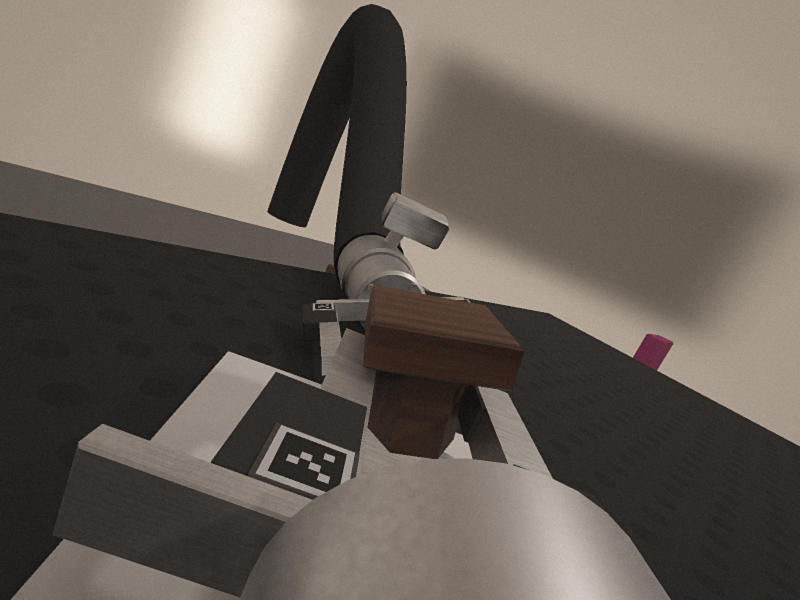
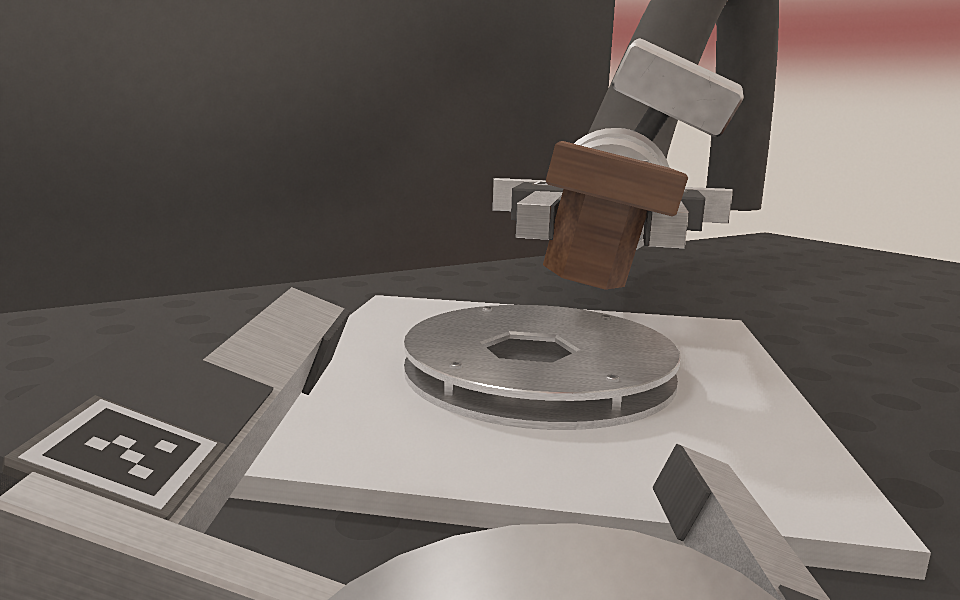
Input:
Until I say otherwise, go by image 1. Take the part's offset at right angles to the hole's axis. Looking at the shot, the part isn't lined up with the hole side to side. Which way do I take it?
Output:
Right

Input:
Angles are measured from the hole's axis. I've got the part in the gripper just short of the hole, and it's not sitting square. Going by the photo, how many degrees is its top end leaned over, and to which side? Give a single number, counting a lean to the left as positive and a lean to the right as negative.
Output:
11°

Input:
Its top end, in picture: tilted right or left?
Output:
left

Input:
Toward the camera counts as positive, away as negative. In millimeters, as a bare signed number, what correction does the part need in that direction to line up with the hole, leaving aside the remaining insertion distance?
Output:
-10.2

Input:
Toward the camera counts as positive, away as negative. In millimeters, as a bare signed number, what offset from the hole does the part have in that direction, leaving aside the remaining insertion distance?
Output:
10.2

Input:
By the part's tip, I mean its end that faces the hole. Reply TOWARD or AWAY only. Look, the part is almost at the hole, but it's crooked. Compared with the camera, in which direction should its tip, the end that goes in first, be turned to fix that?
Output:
TOWARD
